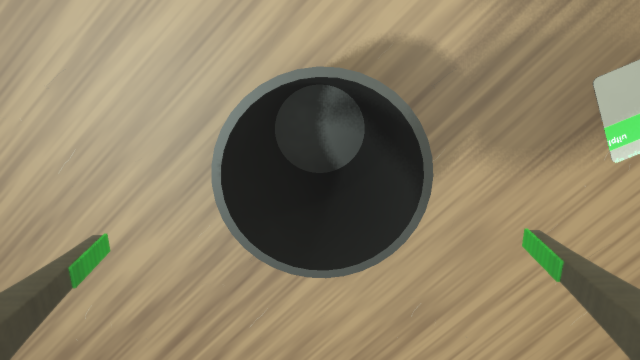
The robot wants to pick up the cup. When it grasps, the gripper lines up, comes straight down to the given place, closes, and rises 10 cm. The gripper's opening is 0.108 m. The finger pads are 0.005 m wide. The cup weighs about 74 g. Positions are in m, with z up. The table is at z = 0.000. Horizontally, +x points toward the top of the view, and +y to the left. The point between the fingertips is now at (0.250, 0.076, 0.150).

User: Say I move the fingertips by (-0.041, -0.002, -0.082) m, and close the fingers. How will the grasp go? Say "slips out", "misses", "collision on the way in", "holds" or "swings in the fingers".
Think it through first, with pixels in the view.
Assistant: Open fingertips: (202, 245) and (436, 242)
Their height above the table: 0.068 m
Way in: clear.
The fingers overlap it by 0.028 m from their tips.
They meet a corner or a slope.
That's too steep for friction to hold.
Answer: slips out
